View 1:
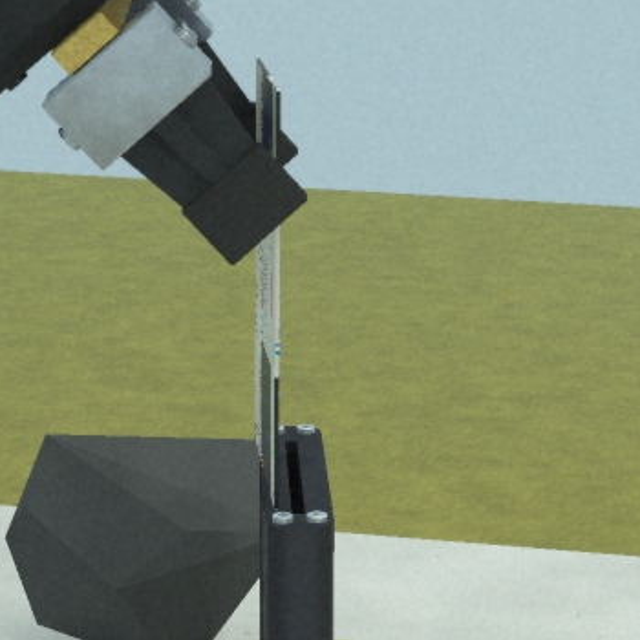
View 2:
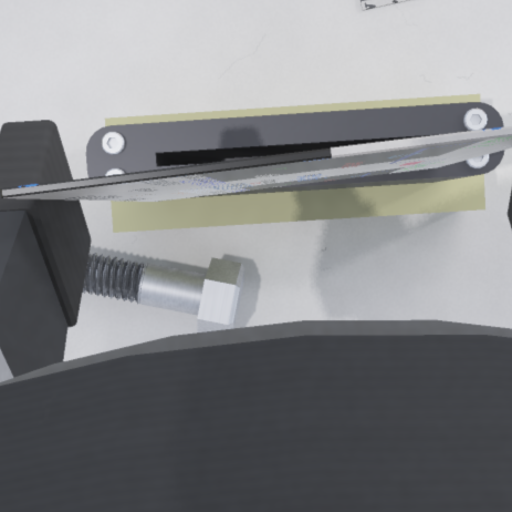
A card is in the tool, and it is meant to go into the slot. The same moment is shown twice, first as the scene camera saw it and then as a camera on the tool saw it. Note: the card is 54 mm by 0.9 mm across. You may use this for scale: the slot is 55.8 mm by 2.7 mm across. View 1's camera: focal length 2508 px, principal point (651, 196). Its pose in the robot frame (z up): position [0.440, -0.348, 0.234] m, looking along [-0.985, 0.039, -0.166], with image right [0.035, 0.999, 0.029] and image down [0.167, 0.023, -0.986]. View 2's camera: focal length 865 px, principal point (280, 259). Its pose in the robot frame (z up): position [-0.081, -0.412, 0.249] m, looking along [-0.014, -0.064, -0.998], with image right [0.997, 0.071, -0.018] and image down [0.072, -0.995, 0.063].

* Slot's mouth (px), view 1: (294, 475)
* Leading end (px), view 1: (266, 473)
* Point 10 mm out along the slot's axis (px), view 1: (294, 430)
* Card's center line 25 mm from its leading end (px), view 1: (266, 359)
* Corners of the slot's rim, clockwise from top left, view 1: (284, 441), (297, 441), (305, 513), (291, 513)
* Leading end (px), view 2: (295, 182)
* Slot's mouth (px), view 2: (302, 150)
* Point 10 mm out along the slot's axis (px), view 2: (302, 146)
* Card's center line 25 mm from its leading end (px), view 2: (295, 178)
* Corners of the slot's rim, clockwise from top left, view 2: (155, 152), (449, 133), (450, 148), (156, 166)
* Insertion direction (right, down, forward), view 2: [0.02, -0.06, 1.00]
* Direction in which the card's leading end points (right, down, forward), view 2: [0.02, -0.06, 1.00]
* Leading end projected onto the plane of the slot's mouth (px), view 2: (295, 182)
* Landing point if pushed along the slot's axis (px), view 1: (266, 473)
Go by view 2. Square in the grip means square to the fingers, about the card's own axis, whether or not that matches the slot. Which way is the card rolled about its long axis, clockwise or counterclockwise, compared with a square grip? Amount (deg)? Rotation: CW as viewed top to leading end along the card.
3.3° counterclockwise
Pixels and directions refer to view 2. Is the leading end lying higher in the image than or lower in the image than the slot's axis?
Lower
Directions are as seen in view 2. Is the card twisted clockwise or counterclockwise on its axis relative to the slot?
Counterclockwise
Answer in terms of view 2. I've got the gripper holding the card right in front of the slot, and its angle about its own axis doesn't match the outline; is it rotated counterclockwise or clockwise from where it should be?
It's rotated 3.3° counterclockwise from where it should be.
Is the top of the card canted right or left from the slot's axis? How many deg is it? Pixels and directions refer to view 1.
0.0°
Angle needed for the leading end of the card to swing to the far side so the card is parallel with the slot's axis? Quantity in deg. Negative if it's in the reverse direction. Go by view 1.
0.0
